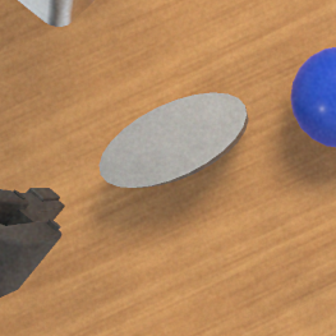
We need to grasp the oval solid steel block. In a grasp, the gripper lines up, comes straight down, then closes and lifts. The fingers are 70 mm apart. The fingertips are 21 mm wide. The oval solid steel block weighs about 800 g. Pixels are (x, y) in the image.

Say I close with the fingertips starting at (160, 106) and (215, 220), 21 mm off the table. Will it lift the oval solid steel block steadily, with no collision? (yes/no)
yes
